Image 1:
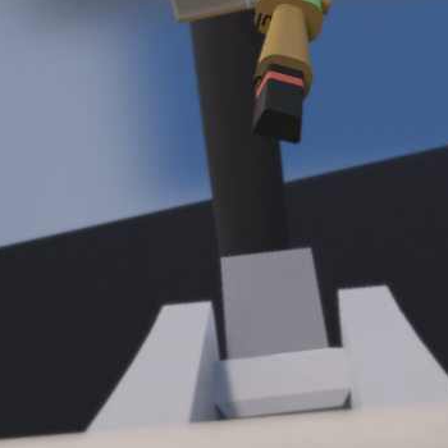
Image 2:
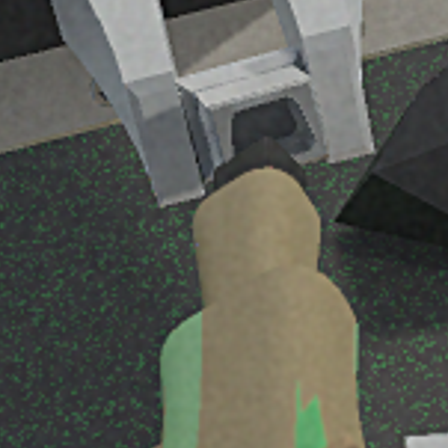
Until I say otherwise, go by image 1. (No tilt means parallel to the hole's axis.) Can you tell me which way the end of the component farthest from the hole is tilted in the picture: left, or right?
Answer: Right
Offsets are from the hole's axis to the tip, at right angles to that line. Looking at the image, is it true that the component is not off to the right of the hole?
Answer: No
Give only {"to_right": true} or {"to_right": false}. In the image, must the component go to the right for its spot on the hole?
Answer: {"to_right": false}
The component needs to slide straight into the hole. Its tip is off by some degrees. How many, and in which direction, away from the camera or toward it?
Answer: 7 degrees, toward the camera.
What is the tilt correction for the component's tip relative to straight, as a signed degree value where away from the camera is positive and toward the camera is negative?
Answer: +7°
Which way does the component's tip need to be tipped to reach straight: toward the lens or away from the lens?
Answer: Away from the lens, by 7°.
